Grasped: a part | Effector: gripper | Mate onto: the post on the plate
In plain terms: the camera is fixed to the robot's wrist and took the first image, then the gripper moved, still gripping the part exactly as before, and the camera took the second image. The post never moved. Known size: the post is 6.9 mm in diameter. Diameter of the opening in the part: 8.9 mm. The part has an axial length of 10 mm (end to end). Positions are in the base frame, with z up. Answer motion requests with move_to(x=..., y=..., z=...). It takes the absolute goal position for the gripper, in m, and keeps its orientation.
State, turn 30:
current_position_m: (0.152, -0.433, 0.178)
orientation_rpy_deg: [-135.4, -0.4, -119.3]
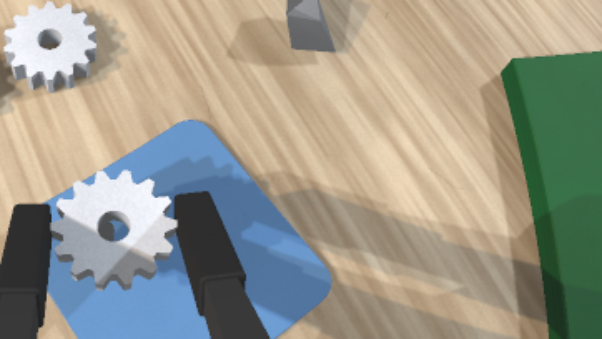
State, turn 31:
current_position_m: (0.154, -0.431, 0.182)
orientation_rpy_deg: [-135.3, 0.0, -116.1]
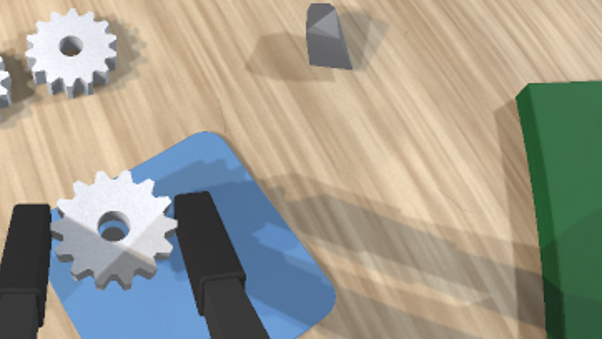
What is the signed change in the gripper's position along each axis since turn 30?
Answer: (0.002, 0.002, 0.004)
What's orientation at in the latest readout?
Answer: [-135.3, 0.0, -116.1]
